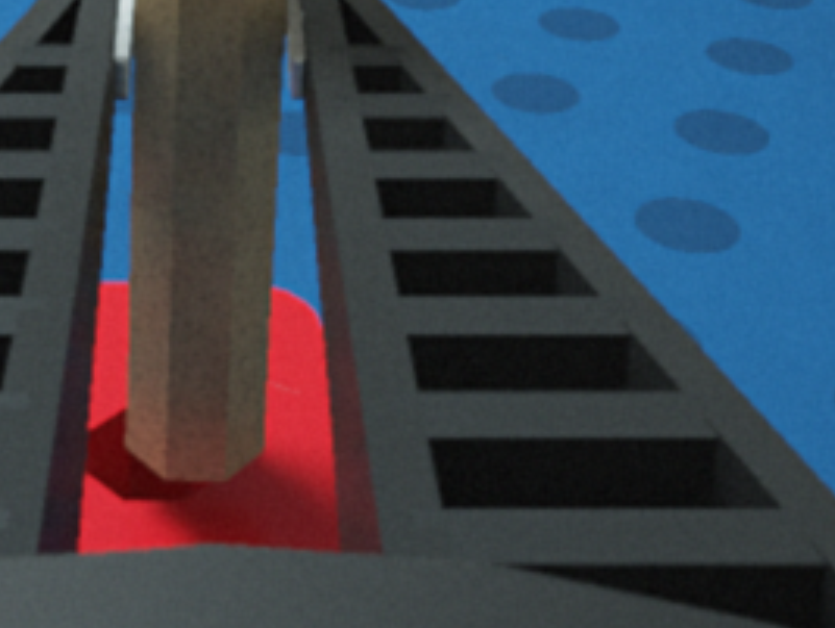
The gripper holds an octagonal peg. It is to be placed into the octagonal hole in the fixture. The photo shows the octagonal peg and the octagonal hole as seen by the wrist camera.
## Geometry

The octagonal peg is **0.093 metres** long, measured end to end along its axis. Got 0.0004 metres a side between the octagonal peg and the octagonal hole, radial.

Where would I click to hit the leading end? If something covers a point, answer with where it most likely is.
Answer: (195, 427)
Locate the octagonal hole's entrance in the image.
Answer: (155, 450)
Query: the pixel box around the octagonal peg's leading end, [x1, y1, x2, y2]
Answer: [126, 377, 264, 481]
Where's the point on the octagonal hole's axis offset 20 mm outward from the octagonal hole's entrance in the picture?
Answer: (154, 273)
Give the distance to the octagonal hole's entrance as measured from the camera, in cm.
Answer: 18.6 cm
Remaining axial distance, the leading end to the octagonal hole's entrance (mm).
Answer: 6 mm
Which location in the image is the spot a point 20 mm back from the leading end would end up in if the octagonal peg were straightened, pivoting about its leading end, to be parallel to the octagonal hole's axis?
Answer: (195, 242)
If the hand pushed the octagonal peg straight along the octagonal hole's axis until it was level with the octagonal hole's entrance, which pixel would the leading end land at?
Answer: (195, 484)
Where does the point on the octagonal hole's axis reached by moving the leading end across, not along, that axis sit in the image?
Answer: (155, 395)
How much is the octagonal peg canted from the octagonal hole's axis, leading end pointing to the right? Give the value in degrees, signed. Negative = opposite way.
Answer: -2
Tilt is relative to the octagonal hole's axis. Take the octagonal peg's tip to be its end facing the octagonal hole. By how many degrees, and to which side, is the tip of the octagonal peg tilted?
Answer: 2° to the left
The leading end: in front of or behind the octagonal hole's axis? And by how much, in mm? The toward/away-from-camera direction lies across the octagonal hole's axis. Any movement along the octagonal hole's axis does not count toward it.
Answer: 5 mm in front
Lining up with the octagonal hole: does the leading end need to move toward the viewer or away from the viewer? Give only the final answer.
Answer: away
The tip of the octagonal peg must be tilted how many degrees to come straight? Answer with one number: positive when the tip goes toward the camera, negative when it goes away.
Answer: +5°
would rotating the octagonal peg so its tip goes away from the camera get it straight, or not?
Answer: no
